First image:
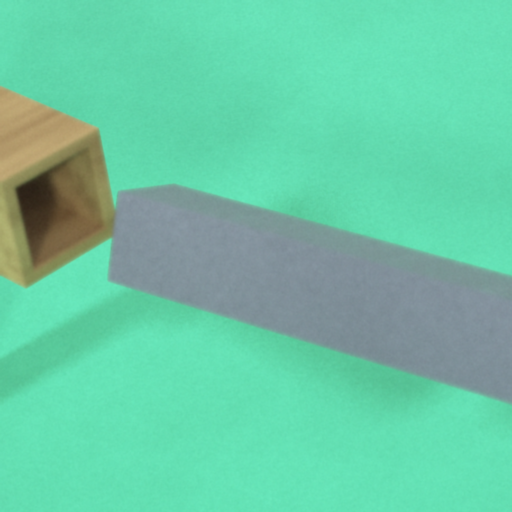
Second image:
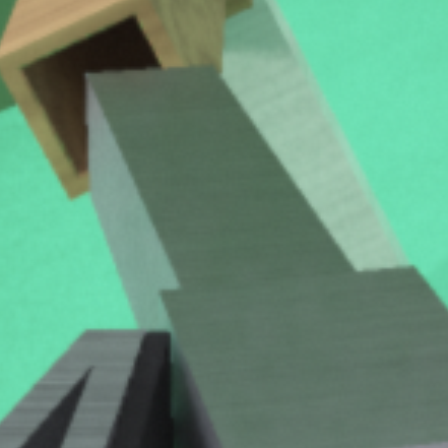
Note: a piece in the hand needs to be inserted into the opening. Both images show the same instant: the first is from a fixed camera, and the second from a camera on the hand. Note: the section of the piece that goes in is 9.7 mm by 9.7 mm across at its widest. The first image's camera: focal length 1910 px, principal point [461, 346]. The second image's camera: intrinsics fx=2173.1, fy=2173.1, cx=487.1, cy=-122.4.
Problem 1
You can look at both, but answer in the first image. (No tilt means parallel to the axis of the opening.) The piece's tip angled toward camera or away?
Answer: toward
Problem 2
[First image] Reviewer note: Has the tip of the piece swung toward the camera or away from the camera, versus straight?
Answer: The tip has swung 8° toward the camera.
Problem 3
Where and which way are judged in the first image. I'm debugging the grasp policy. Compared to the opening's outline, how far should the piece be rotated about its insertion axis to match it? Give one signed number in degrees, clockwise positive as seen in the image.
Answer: -25°
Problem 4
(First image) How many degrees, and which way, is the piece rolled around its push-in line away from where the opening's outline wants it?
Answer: 25° clockwise.
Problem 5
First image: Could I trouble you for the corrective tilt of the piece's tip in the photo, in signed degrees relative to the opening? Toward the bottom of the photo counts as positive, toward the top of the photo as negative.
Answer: -7°
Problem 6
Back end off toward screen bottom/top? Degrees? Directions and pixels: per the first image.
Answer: Toward screen top, 7°
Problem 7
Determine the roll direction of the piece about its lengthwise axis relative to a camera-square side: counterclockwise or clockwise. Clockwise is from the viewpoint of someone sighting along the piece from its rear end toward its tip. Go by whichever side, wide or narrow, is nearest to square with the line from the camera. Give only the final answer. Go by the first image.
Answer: Counterclockwise
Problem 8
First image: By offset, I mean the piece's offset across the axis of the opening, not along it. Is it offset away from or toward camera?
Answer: Away
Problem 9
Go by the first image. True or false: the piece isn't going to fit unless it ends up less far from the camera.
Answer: True
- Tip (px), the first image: [138, 230]
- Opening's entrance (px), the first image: [62, 208]
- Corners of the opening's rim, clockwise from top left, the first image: [16, 188], [89, 147], [105, 227], [34, 269]
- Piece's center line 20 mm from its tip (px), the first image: [295, 276]
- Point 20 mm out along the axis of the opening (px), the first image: [190, 268]
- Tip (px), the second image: [151, 129]
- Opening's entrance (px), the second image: [106, 96]
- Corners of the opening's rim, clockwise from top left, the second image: [20, 69], [134, 15], [191, 122], [78, 175]
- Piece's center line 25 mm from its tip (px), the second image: [200, 226]
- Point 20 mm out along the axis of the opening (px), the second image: [87, 185]
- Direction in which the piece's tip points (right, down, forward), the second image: [-0.28, -0.15, 0.95]
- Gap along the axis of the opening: 7.9 mm
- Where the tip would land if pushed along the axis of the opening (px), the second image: [156, 96]
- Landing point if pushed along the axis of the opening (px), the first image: [90, 208]
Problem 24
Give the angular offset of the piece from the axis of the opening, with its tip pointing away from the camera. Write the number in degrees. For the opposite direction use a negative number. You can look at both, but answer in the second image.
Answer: 6
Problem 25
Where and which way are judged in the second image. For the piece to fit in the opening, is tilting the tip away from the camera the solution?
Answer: No
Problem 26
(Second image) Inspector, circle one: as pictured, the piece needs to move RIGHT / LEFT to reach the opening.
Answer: Left
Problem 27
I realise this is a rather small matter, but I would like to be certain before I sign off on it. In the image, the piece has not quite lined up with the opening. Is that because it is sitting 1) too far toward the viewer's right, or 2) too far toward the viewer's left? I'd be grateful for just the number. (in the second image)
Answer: 1
